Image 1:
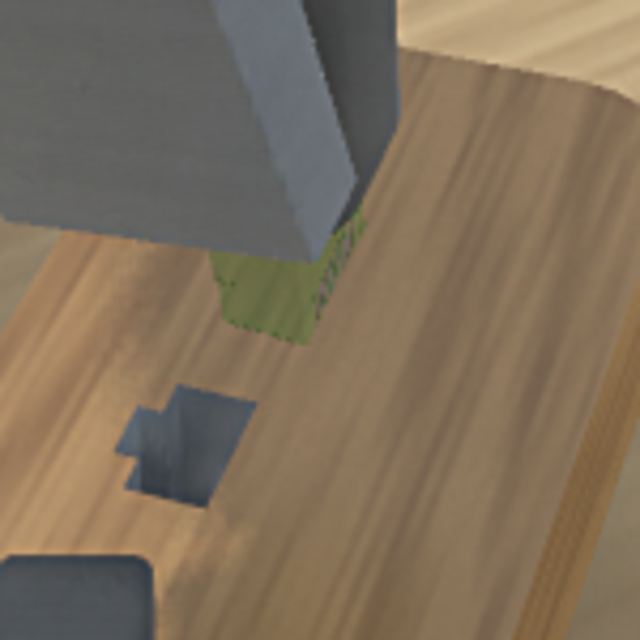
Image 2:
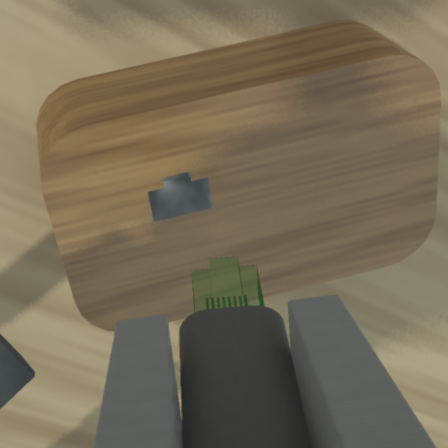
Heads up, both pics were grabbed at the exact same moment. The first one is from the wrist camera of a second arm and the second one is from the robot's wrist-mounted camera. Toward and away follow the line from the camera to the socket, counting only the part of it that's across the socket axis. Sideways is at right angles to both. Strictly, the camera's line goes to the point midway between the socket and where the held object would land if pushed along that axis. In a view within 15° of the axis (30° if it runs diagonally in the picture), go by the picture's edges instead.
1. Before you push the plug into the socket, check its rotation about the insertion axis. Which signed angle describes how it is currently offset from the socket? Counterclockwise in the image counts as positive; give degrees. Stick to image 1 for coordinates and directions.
-4°

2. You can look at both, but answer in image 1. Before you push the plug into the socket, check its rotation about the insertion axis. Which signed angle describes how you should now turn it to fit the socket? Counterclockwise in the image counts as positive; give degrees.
+4°

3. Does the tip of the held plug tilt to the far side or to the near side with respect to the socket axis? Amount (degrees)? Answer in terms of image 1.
far side, 10 degrees

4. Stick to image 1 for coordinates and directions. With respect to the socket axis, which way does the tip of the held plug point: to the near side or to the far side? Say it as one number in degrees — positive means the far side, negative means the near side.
10
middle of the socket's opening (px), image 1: (191,445)
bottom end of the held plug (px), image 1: (294,275)
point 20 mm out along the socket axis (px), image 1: (177,260)
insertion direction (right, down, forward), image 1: [0.05, 0.72, 0.69]
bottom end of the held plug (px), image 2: (224,281)
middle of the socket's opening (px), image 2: (180,199)
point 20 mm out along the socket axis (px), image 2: (204,255)
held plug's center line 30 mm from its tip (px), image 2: (241,410)
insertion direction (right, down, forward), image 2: [-0.19, -0.50, 0.85]
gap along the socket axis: 17.8 mm
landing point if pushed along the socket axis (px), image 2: (202,230)
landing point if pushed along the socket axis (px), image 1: (300,439)

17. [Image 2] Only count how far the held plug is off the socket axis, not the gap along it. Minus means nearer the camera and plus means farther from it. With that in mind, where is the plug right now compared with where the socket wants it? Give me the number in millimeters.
+8.5 mm
